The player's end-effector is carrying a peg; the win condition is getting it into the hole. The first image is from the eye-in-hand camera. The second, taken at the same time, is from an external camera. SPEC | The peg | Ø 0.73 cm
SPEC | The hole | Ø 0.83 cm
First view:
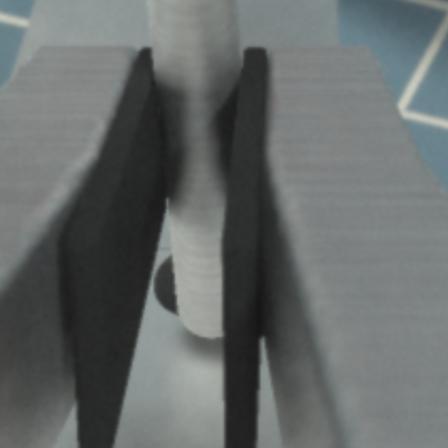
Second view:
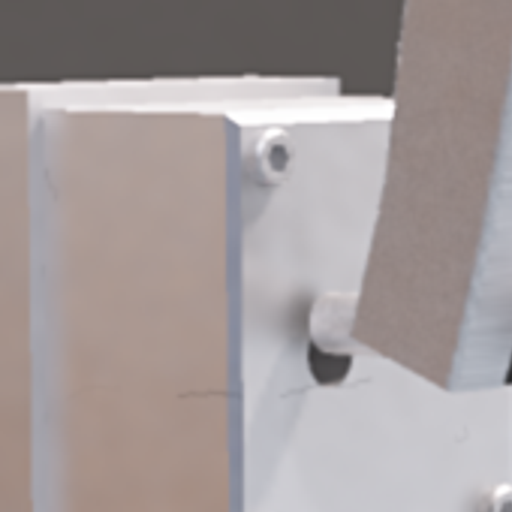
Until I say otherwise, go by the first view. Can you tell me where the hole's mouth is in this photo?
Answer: (192, 281)

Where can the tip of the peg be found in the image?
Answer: (213, 304)

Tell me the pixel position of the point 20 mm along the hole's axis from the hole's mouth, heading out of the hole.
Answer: (181, 151)

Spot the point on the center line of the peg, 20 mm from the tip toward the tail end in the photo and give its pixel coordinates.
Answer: (204, 170)

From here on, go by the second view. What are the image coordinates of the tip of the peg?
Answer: (329, 322)

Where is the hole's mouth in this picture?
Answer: (330, 354)

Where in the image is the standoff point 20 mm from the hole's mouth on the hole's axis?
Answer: (463, 366)

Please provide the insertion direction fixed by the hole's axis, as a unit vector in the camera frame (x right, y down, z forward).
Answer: [-0.61, 0.00, 0.79]

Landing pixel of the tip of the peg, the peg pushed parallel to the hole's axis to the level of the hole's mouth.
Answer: (315, 321)

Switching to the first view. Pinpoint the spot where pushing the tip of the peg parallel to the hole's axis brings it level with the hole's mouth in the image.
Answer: (214, 317)

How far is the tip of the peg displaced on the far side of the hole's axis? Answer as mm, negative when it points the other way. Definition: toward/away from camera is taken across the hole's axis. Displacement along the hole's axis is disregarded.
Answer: -5

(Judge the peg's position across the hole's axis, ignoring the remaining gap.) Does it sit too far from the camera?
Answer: No.

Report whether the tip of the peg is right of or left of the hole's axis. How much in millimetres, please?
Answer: 2 mm right

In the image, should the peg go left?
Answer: Yes

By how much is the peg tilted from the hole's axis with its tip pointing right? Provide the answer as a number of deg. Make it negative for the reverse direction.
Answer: 0.0

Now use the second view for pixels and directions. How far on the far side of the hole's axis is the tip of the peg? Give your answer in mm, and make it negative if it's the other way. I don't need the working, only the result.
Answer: -3
